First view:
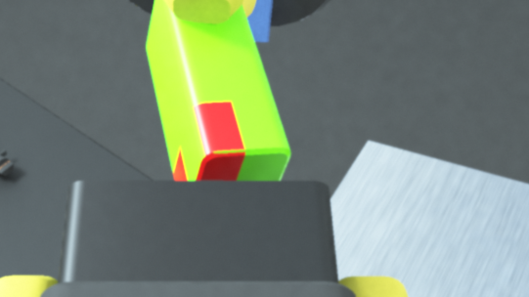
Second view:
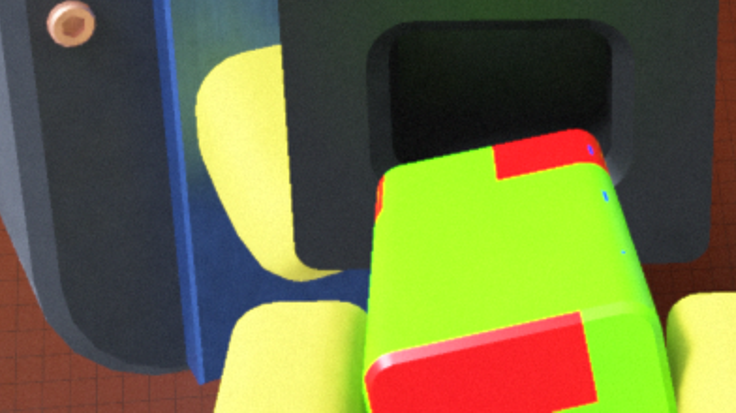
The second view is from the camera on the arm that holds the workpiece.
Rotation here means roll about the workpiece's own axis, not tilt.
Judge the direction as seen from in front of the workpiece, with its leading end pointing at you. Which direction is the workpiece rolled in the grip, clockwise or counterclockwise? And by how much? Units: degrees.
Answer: 11° clockwise
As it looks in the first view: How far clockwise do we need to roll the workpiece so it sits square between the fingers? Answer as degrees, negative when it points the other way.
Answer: -11
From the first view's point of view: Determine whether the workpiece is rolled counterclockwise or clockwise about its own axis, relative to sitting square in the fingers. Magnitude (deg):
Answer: 11° clockwise
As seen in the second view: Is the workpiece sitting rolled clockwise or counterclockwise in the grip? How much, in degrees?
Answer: 11° counterclockwise
